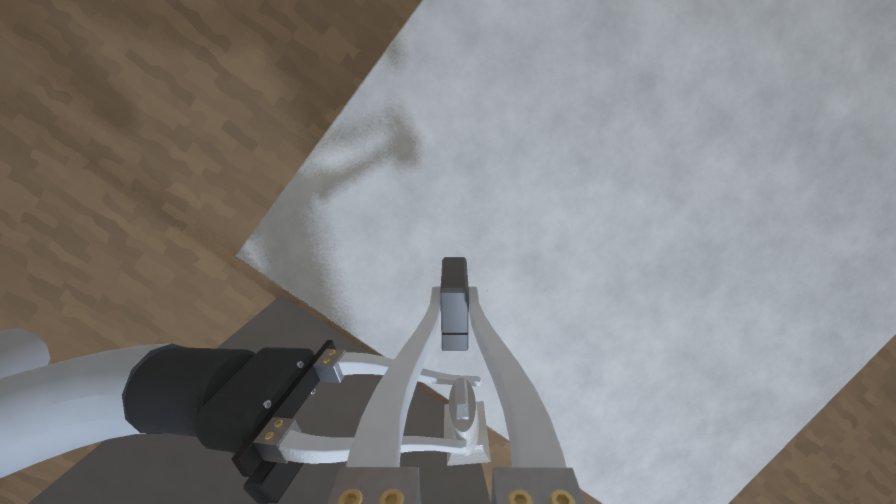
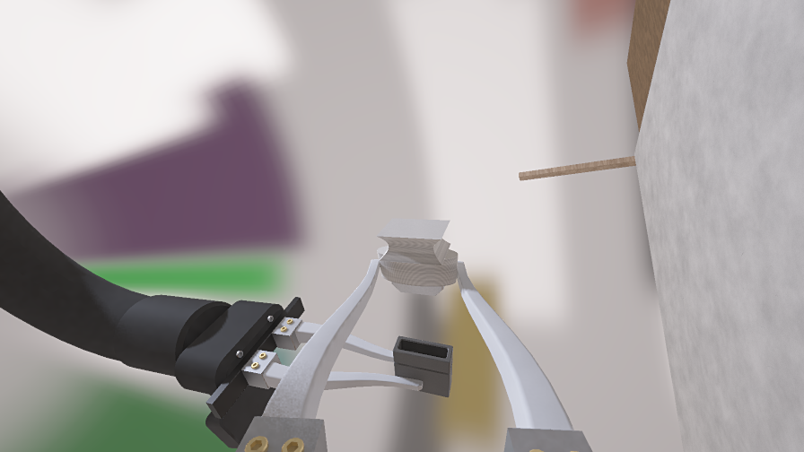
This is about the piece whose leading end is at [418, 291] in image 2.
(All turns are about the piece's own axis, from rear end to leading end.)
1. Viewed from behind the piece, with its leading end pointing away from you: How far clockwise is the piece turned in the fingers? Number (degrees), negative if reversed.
15

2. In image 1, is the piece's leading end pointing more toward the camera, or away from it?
toward

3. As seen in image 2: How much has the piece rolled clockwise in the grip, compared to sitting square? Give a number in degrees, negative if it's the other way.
15

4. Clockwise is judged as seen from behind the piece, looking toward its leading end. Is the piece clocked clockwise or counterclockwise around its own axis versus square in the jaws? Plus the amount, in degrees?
15° clockwise

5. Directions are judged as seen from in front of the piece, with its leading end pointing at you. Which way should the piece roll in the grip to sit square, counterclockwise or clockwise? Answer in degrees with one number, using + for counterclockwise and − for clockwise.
-15
